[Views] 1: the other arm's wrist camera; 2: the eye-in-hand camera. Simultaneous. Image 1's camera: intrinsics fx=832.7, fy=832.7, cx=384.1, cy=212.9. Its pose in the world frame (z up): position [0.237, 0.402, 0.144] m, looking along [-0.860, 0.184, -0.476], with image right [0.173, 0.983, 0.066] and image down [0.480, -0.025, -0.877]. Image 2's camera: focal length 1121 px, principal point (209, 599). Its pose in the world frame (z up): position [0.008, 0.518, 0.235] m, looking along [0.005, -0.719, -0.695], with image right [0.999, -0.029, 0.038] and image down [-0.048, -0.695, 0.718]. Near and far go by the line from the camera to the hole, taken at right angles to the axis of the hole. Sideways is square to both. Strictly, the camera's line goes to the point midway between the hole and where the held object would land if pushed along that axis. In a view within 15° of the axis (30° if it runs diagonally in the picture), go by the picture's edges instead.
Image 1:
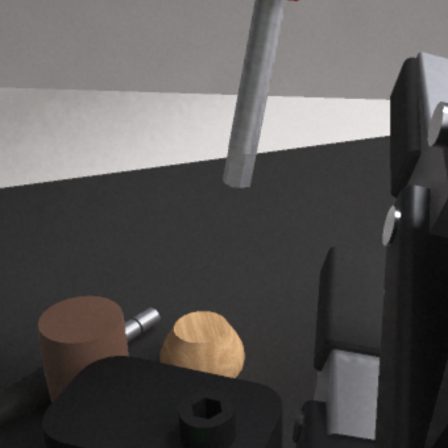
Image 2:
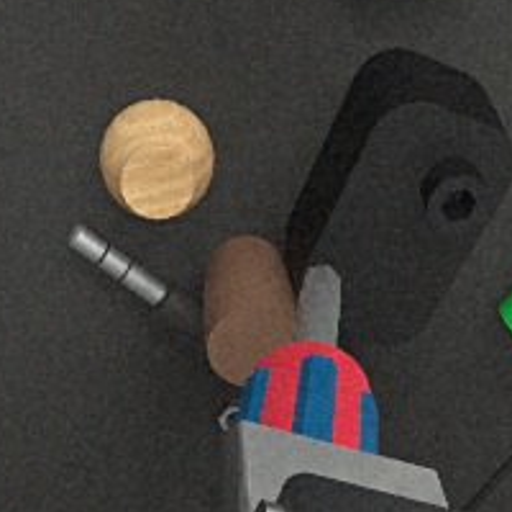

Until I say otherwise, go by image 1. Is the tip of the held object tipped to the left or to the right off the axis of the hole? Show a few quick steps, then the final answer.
Tip at (236, 184)
30 mm back along its center line: (256, 76)
If it were straight, that would be at (233, 78)
The difference has a component of 23.2 px to the right
At about 3.96 px/mm, that's 23.2 / 3.96 = 5.9 mm
Its rear end leans asin(5.9 / 30) = 11° that way, so its tip points to the left
Answer: Left
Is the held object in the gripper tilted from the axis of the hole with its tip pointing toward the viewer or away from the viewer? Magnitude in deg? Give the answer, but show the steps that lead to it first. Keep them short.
If it were straight, the held object would be seen about 63° from end-on
It's seen about 73° from end-on
Its rear end leans 73 - 63 = 10° away from the viewer, so its tip points toward the viewer
Answer: 10° toward
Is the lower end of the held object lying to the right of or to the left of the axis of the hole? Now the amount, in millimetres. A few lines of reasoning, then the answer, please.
Tip at (236, 184), hole at (207, 408)
Gap along the axis ≈ 45.4 mm
Pushed straight in, it lands at (238, 322)
Its miss has a component of 34.5 px to the right
Scale that way ≈ 3.7 px/mm
Offset = 34.5 / 3.7 = 9.3 mm
Answer: 9.3 mm right
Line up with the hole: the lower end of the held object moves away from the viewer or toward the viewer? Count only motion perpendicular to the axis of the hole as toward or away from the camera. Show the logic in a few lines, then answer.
Image 1: tip at (236, 184), hole at (207, 408)
Image 2: tip at (321, 282), hole at (458, 205)
Let g be the gap along the axis, d the offset away from image 1's camera, and s the offset to the right in image 1
s ≈ 9.3 mm
In image 1 it looks 57.9 mm out along the axis: 0.75 g + 0.66 d - 0.02 s = 57.9
In image 2 it looks -28.6 mm across the axis (right is positive): -0.9 d + 0.44 s = -28.6
Solving: g = 45.5 mm, d = 36.3 mm
Answer: Toward
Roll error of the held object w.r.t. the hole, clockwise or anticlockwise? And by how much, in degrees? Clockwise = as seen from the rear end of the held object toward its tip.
4° anticlockwise
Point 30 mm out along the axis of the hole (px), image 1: (202, 312)
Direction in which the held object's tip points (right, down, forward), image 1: [-0.23, 0.93, 0.29]
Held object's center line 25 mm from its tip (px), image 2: (315, 331)
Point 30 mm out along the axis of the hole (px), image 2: (485, 273)
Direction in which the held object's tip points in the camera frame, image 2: [0.12, -0.57, 0.81]
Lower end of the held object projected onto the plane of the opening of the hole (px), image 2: (299, 175)
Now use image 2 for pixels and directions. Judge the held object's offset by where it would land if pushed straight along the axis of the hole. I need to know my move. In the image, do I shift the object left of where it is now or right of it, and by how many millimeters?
Right of it, 31.1 mm
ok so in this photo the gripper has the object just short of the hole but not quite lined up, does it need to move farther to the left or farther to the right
farther to the right
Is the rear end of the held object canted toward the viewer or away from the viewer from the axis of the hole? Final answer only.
Toward
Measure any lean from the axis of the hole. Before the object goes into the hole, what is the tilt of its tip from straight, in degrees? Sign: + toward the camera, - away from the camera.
-14°
